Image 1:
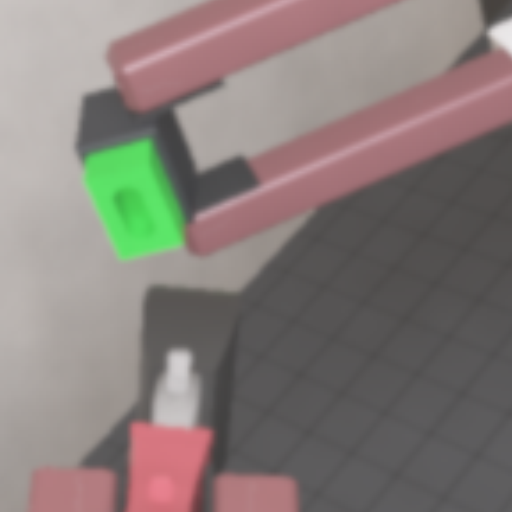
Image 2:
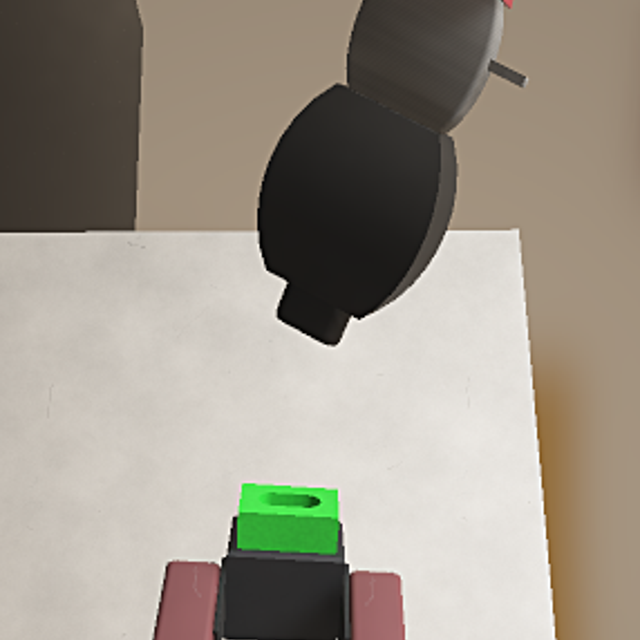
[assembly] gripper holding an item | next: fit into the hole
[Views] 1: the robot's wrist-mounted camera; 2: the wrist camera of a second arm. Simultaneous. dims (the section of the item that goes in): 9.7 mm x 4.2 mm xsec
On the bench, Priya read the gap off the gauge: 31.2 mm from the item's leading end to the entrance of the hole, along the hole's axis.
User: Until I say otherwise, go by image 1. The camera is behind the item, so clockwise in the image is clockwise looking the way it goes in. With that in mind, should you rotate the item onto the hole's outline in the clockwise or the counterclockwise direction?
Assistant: Rotate it in the counterclockwise direction.
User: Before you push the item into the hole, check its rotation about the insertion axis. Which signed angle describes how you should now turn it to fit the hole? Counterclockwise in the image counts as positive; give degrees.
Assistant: +22°
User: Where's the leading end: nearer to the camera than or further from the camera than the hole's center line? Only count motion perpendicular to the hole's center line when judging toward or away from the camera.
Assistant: Nearer
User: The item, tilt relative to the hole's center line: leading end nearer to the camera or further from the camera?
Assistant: Further
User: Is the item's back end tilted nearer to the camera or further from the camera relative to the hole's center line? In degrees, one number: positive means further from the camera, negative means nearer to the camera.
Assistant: -18
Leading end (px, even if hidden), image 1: (196, 324)
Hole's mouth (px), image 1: (134, 213)
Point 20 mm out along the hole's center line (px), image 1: (127, 294)
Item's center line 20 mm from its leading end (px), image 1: (185, 386)
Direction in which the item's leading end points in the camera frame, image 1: [0.01, -0.43, 0.90]
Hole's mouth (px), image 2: (289, 500)
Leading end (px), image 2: (306, 329)
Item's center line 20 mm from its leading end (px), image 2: (365, 186)
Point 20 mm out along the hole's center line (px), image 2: (297, 382)
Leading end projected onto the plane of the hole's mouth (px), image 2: (292, 532)
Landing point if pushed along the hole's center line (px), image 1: (200, 193)
